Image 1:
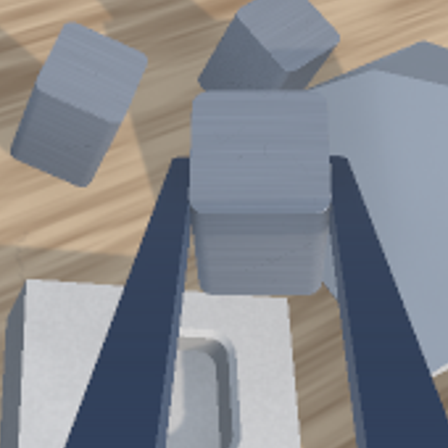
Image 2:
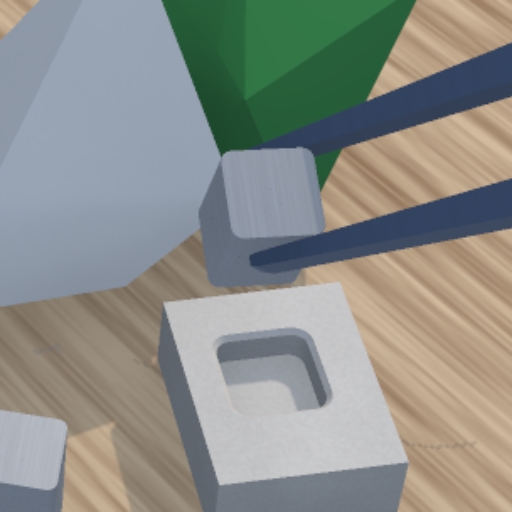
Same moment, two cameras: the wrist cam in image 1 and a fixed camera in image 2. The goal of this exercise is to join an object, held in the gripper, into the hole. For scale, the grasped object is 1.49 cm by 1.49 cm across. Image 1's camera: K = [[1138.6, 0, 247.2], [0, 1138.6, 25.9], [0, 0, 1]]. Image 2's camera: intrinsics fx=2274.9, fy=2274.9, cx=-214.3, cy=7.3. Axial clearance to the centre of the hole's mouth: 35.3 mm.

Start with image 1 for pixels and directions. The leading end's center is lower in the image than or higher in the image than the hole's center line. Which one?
Higher

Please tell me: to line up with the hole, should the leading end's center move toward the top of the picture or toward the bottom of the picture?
Down

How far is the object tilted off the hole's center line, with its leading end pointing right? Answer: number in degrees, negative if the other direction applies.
20

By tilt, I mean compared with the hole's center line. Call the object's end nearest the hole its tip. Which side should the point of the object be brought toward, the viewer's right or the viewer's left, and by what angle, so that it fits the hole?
The viewer's left, 20°

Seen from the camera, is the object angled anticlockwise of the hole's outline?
No
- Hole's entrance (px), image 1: [177, 390]
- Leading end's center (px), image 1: [260, 237]
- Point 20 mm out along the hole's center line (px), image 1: [222, 341]
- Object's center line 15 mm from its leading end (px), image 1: [259, 181]
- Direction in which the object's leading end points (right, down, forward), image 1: [0.01, 0.57, 0.82]
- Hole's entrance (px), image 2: [271, 371]
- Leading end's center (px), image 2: [247, 243]
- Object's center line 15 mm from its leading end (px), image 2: [264, 209]
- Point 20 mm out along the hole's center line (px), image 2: [283, 298]
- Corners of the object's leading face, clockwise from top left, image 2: [196, 204], [285, 199], [298, 283], [209, 288]
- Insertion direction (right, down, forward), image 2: [0.04, 0.74, 0.68]
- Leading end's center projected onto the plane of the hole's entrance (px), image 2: [228, 376]
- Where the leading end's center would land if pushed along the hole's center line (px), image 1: [176, 338]
